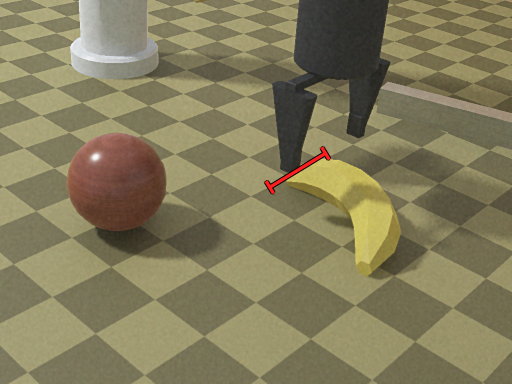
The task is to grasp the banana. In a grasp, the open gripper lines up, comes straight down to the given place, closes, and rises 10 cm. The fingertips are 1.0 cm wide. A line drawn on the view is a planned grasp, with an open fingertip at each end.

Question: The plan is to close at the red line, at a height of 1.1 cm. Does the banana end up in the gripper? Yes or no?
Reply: No

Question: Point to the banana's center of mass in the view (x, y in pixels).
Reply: [354, 203]
